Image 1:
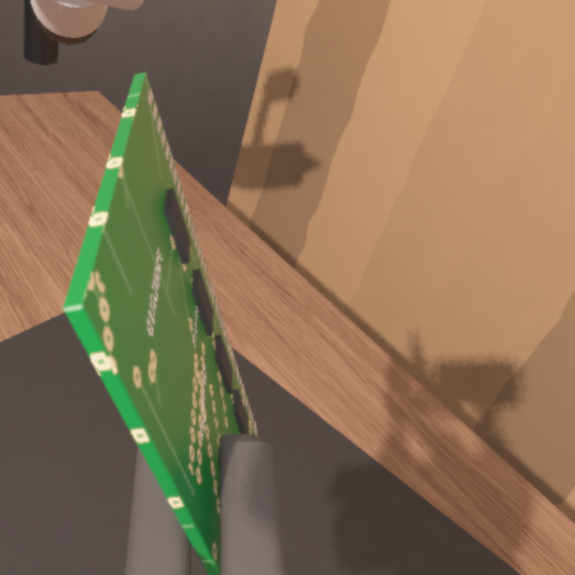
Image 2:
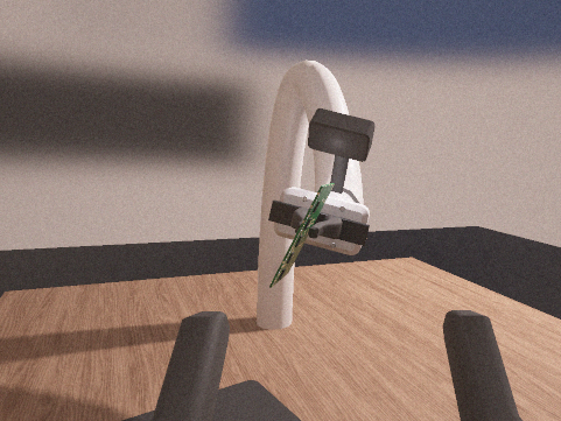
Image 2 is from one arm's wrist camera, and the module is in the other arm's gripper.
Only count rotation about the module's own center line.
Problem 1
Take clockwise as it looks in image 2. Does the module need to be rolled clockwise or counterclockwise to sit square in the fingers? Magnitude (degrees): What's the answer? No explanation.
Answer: Counterclockwise, 14°
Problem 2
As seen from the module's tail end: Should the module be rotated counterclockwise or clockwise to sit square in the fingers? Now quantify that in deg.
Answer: Clockwise, 14°
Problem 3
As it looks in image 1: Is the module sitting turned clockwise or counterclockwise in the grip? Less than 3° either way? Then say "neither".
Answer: Counterclockwise
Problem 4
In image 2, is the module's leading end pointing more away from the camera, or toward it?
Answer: Toward
